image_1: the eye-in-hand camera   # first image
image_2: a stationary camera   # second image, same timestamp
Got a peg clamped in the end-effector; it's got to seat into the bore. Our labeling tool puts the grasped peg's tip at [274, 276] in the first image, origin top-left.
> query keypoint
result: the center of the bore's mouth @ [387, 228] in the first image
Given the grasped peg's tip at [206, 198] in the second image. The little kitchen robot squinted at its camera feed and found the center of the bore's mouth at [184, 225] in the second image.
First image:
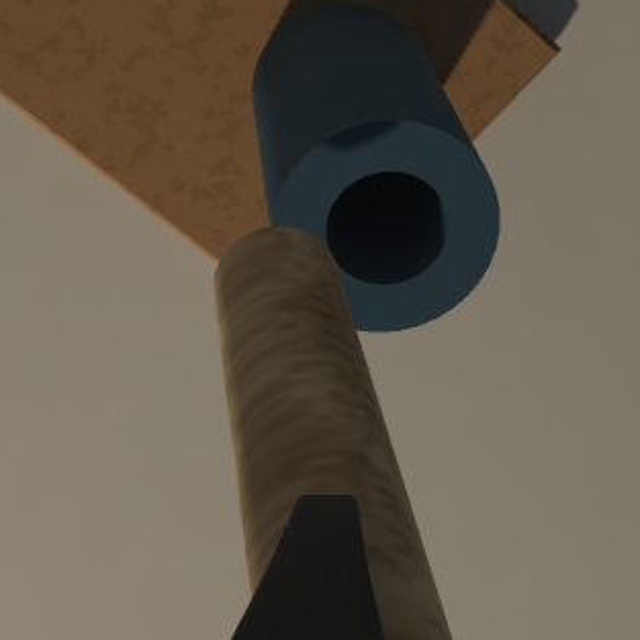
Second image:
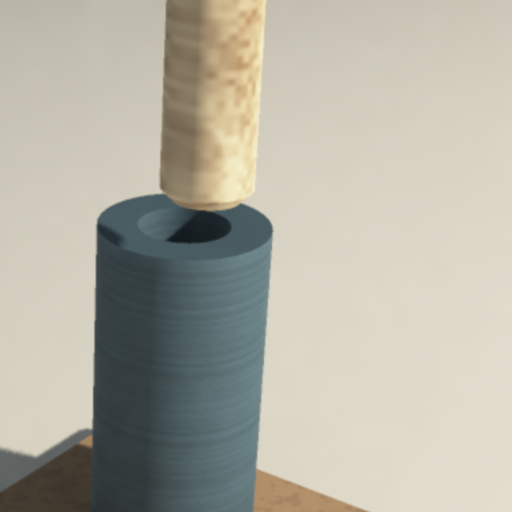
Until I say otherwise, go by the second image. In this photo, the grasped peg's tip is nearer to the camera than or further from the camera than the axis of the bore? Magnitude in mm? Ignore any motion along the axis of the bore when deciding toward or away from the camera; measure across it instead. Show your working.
The second image: tip at [206, 198], bore at [184, 225]
The first image: tip at [274, 276], bore at [387, 228]
Let g be the gap along the axis, d the offset away from the second image's camera, and s the offset to the right in the second image
s ≈ 3.0 mm
In the second image it looks 3.9 mm out along the axis: 0.93 g + 0.38 d = 3.9
In the first image it looks -13.4 mm across the axis (right is positive): 0.89 d - 0.45 s = -13.4
Solving: g = 9.7 mm, d = -13.5 mm
Answer: 13.5 mm nearer
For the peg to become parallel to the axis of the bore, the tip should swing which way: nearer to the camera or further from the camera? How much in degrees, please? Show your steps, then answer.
If it were straight, the peg would be seen about 69° from end-on
It's seen about 71° from end-on
Its rear end leans 71 - 69 = 2° further from the camera, so its tip points nearer to the camera
Answer: 2° further
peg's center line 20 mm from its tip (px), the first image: [294, 366]
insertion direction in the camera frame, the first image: [-0.14, -0.30, 0.94]
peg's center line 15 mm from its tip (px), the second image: [211, 98]
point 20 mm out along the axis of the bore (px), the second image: [190, 100]
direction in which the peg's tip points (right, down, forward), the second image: [-0.02, 0.92, 0.40]
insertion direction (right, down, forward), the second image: [-0.01, 0.90, 0.43]
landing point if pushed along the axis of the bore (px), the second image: [203, 260]
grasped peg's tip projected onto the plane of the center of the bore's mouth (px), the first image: [269, 239]
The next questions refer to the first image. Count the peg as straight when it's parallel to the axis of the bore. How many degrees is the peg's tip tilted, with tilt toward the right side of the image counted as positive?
-2°
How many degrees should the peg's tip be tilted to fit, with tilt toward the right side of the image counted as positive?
2°
